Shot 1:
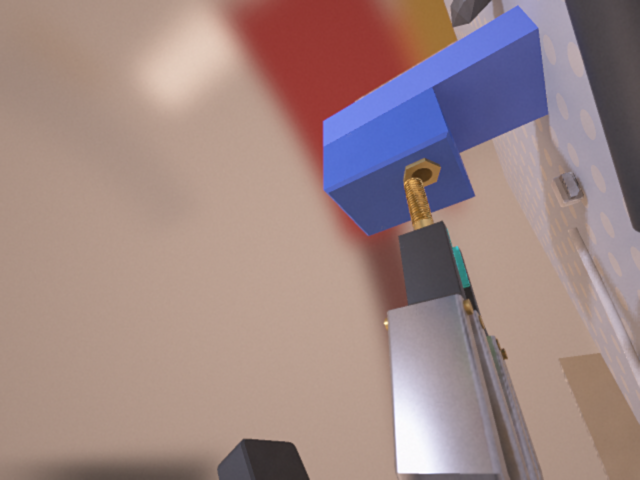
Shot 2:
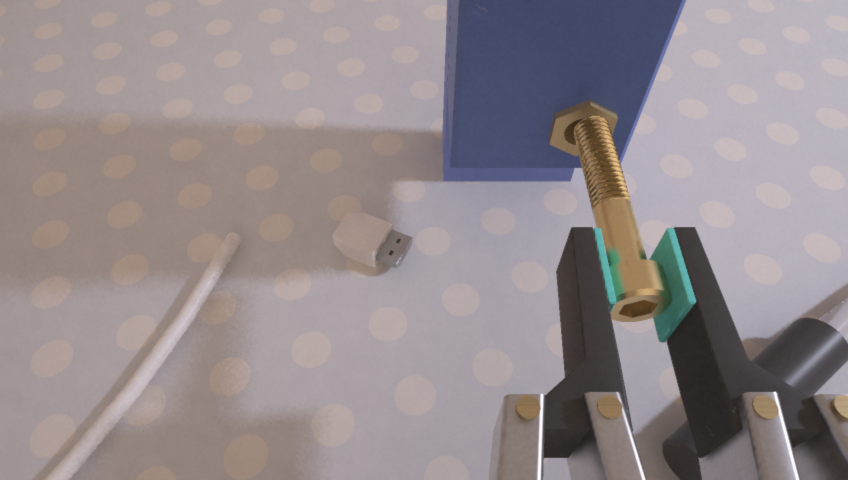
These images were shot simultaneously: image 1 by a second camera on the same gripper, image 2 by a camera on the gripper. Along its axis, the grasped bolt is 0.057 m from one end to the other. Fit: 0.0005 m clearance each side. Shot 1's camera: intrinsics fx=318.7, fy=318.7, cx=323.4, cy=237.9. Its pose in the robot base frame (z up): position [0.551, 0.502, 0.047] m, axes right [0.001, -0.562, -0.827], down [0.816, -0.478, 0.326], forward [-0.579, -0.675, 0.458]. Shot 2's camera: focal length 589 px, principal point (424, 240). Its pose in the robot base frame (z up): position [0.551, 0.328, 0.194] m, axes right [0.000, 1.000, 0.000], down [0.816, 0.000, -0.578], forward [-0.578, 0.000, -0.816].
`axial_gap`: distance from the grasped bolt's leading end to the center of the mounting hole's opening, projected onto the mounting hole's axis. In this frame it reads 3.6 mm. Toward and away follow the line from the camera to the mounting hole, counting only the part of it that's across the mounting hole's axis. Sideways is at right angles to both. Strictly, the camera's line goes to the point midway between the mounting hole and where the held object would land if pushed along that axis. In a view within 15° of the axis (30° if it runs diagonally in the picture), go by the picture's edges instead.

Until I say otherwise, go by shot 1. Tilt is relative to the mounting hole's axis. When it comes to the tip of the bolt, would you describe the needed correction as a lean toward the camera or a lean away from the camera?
Toward
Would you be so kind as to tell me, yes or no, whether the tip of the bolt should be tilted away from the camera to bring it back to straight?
No
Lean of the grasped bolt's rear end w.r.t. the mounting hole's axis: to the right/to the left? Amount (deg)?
1° right
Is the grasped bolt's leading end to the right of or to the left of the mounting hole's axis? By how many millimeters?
5.4 mm left
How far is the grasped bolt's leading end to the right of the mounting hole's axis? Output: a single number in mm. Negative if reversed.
-5.4
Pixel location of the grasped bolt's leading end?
(412, 184)
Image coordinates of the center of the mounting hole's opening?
(421, 175)
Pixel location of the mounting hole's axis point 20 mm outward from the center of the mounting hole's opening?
(429, 203)
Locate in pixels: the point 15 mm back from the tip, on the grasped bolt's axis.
(418, 204)
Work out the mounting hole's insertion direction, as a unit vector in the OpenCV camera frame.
[0.00, -0.82, 0.58]
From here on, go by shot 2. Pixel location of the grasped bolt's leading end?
(591, 127)
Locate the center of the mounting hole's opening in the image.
(582, 132)
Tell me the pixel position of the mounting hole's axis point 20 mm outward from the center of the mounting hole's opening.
(594, 184)
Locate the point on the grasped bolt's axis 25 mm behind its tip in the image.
(609, 197)
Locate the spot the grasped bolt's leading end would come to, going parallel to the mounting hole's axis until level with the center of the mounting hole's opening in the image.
(589, 118)
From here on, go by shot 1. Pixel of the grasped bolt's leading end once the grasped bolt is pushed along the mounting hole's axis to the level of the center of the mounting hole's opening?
(411, 179)
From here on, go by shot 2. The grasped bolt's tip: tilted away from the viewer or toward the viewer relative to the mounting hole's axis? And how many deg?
2° toward
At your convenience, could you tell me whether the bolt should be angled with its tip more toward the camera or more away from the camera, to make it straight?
Away
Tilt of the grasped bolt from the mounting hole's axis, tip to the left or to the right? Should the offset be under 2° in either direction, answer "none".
none
